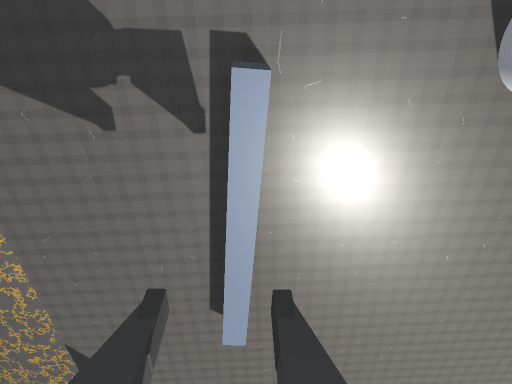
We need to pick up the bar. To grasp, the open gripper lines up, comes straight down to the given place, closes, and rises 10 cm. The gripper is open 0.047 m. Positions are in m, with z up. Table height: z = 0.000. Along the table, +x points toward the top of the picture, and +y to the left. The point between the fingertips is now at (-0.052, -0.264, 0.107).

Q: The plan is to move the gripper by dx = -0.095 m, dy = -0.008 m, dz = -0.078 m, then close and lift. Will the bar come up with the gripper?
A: Yes

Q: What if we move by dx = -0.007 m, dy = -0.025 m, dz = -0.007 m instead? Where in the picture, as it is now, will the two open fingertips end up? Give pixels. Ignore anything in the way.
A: (225, 297) and (321, 297)

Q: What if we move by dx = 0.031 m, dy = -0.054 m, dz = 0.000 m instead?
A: (290, 243) and (403, 245)

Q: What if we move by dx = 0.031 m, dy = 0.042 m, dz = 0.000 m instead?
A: (51, 247) and (171, 249)

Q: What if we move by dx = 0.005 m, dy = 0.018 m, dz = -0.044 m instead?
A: (152, 233) and (234, 234)

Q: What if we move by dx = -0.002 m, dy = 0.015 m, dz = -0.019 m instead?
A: (147, 273) and (239, 273)

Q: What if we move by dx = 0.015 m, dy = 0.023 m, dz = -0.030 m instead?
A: (133, 233) and (224, 234)

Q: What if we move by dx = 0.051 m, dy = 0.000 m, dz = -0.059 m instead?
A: (179, 146) and (266, 148)

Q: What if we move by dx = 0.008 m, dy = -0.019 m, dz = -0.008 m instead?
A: (210, 274) and (311, 274)
